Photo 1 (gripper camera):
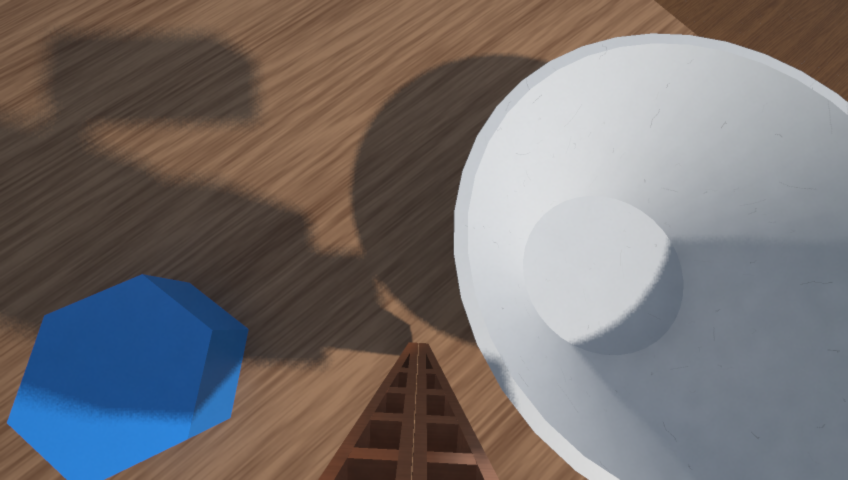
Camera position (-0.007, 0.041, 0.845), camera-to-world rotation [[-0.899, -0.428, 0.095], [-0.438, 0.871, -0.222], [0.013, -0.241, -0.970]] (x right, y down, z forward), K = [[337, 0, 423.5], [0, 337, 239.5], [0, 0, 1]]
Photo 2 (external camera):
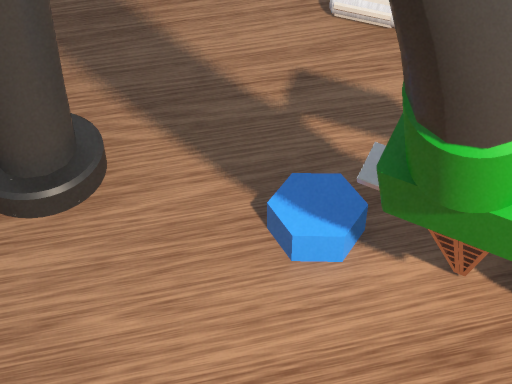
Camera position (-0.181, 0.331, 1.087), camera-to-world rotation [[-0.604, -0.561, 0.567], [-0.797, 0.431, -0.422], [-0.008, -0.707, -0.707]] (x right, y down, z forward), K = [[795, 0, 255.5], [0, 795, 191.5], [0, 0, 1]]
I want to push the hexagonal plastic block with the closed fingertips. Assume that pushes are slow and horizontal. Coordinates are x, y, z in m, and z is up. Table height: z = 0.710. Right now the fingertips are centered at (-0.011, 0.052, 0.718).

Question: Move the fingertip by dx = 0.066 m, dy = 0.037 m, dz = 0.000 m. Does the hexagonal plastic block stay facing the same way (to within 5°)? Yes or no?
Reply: Yes
